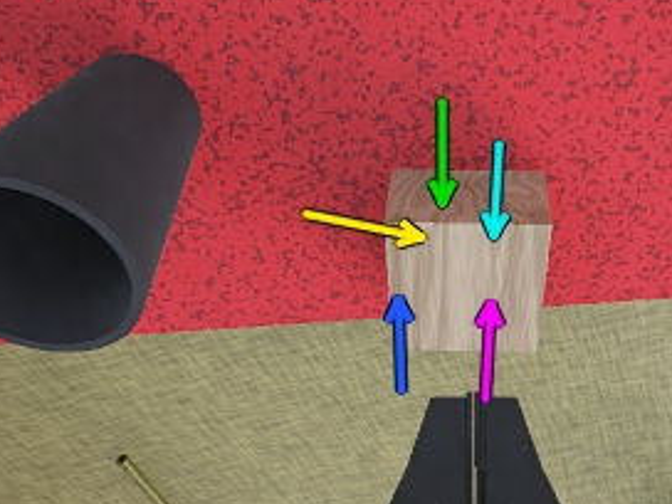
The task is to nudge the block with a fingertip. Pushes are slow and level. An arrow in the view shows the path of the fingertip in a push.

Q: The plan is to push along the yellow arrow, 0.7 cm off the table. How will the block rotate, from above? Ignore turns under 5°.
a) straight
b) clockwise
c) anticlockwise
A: a
